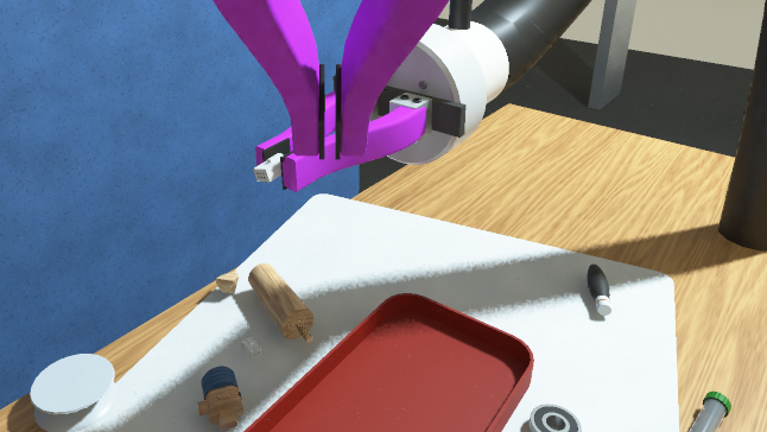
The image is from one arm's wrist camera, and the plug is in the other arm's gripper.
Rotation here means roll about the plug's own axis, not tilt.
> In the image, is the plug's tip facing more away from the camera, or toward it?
Toward
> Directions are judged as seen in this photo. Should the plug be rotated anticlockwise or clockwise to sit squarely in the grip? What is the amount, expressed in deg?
Clockwise, 17 deg
